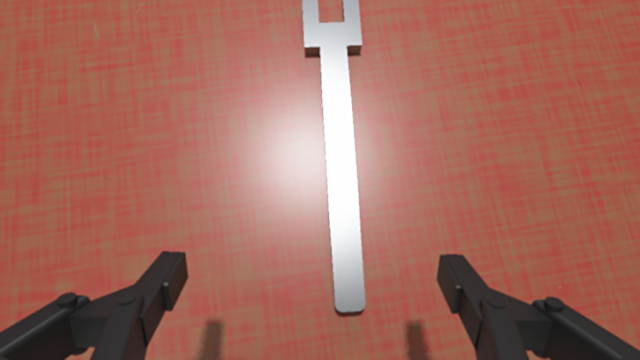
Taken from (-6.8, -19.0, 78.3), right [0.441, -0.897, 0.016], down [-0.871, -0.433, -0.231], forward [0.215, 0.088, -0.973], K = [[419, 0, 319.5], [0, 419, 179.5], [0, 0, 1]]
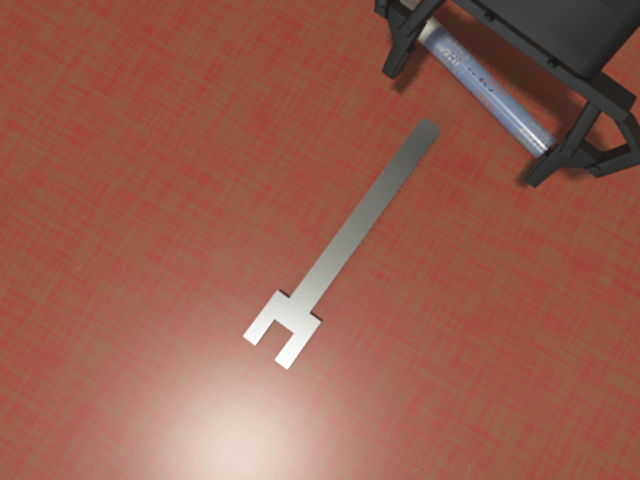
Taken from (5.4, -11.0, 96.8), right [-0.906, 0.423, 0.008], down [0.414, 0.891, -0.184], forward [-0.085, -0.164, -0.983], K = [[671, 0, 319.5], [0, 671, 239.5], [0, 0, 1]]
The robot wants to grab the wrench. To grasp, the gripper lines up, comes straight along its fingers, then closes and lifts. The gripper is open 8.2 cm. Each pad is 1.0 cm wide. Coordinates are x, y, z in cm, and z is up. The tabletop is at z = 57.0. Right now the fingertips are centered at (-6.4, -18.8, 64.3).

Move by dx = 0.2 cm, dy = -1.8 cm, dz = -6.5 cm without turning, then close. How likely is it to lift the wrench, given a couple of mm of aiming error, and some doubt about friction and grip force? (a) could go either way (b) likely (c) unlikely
a

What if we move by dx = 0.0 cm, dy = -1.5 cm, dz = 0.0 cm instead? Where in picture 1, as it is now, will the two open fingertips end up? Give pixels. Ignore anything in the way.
(226, 284) and (478, 287)

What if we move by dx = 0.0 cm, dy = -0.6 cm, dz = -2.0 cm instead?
(217, 273) and (436, 275)

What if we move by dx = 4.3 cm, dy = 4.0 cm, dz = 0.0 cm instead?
(152, 103) and (381, 107)

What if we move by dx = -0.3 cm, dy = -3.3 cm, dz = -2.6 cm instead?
(278, 314) and (494, 315)

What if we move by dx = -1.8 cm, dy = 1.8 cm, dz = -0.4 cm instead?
(114, 290) and (362, 292)

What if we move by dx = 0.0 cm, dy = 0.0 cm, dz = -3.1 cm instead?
(209, 267) and (415, 269)
